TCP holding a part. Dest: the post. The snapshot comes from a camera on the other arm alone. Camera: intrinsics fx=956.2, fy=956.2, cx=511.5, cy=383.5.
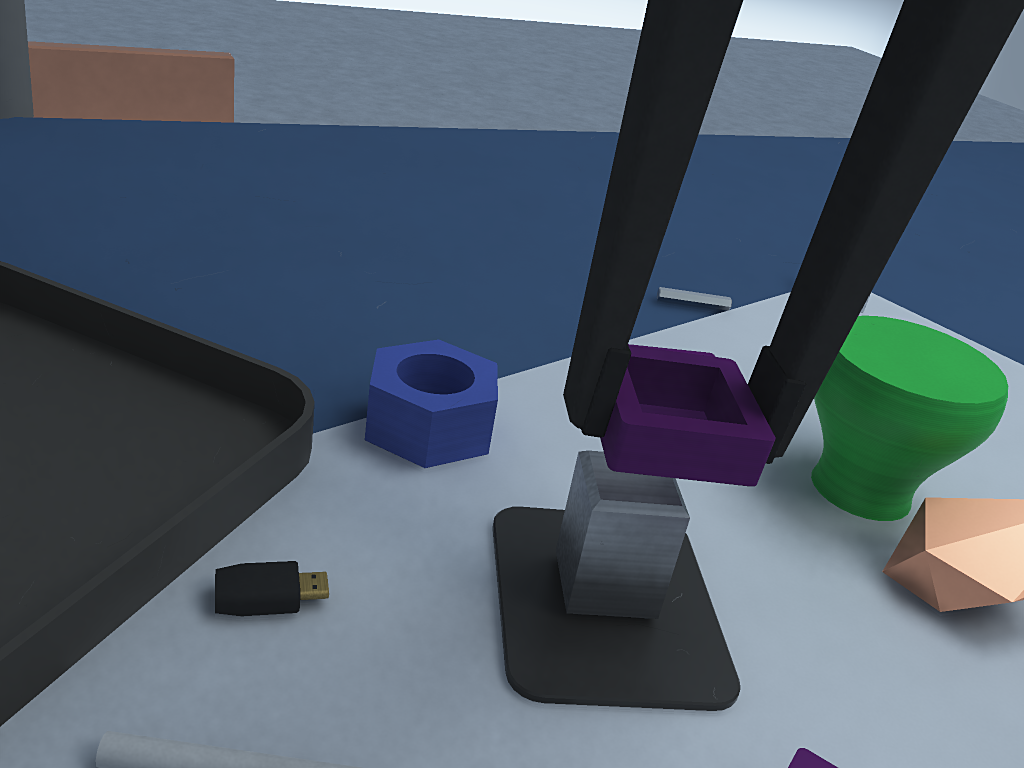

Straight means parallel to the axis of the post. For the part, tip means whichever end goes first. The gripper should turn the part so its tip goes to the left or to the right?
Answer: So the tip goes to the right.
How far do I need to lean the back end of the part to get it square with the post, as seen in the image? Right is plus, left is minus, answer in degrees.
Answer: -2.1°
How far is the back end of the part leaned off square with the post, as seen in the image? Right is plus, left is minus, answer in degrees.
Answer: 2.1°
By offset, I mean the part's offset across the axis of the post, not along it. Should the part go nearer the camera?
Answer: Yes
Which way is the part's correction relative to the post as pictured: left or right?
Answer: Left
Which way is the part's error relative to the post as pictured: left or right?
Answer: Right
